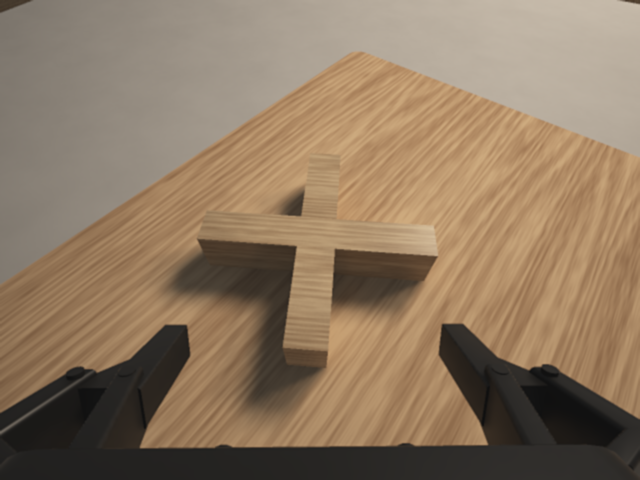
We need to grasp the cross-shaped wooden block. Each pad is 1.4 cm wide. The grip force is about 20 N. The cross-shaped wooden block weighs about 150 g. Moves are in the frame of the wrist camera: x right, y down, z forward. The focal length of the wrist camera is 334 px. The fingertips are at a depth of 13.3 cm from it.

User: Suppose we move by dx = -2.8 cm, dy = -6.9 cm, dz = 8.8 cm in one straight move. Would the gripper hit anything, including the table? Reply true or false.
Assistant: false

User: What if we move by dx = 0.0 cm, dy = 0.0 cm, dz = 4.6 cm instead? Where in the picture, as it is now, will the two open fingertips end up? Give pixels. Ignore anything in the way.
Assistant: (222, 314) and (409, 314)

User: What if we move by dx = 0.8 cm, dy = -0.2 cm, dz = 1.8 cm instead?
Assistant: (223, 323) and (444, 322)

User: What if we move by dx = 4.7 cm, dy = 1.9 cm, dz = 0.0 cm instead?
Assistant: (307, 389) and (557, 387)

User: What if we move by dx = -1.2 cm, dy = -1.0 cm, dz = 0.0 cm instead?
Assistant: (159, 316) and (410, 315)
